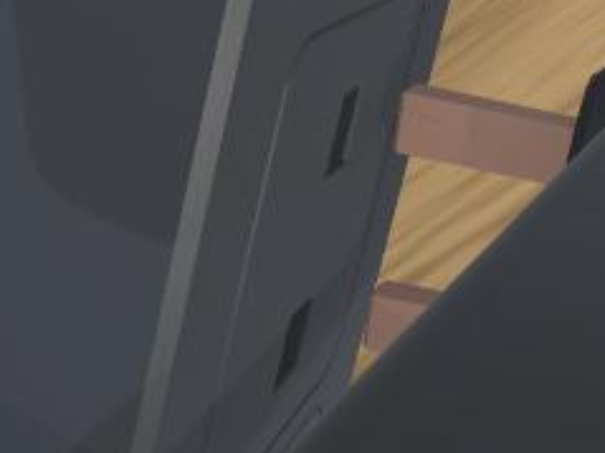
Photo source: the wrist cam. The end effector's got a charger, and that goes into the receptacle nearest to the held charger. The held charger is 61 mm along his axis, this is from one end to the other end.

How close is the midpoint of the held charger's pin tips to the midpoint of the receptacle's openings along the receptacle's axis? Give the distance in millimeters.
3.1 mm

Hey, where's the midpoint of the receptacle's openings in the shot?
(319, 238)

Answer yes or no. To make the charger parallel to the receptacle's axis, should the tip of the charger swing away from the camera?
no

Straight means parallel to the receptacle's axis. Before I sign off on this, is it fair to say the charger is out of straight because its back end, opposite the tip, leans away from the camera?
No

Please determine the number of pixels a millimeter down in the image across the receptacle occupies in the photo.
11.1

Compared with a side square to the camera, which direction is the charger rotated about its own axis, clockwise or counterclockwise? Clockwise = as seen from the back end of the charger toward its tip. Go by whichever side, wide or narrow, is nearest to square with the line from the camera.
counterclockwise

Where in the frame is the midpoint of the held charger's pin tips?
(385, 217)

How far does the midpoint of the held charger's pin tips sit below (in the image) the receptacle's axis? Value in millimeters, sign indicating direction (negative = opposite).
-3.8

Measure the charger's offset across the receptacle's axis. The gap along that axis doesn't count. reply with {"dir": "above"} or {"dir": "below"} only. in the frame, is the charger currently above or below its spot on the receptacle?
{"dir": "above"}

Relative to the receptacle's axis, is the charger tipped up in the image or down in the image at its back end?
up

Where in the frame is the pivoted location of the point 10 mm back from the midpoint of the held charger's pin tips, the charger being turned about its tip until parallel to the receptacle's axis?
(480, 245)

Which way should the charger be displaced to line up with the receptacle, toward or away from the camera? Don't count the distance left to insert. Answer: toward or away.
toward

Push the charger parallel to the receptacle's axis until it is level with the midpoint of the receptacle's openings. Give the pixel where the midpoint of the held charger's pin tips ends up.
(356, 208)

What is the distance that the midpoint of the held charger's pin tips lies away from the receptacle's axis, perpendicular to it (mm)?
11.1 mm
